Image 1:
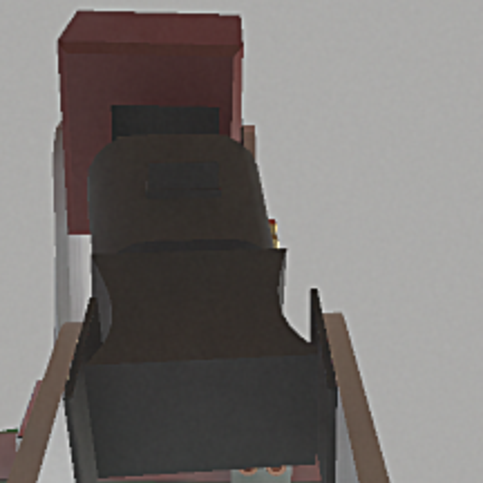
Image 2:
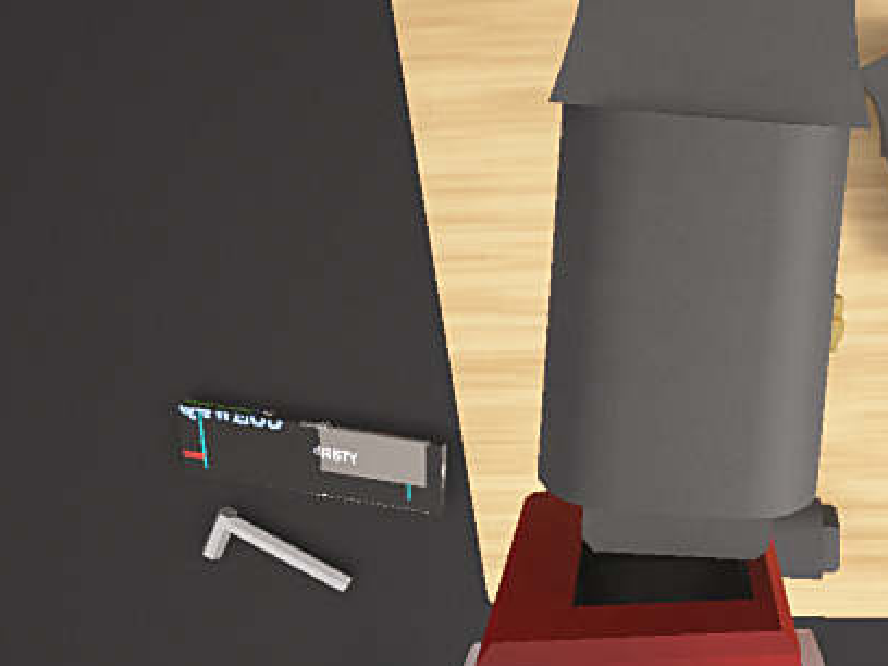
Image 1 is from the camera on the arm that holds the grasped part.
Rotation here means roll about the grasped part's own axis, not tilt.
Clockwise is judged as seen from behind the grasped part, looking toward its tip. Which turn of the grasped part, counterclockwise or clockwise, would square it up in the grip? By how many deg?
counterclockwise, 4 deg
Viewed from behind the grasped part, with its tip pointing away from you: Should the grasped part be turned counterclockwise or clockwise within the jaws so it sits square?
counterclockwise
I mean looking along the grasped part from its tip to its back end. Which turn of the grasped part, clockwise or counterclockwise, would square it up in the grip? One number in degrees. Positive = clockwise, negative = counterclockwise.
4
